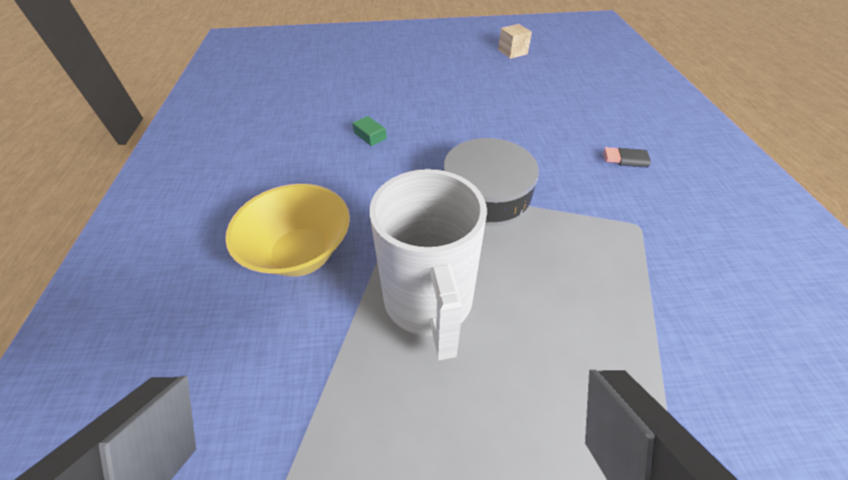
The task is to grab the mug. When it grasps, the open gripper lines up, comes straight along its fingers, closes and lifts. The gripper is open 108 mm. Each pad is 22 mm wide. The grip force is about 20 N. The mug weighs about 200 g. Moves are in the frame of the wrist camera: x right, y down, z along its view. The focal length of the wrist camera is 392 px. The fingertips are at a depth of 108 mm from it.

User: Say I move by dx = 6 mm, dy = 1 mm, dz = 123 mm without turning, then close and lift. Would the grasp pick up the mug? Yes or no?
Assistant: Yes
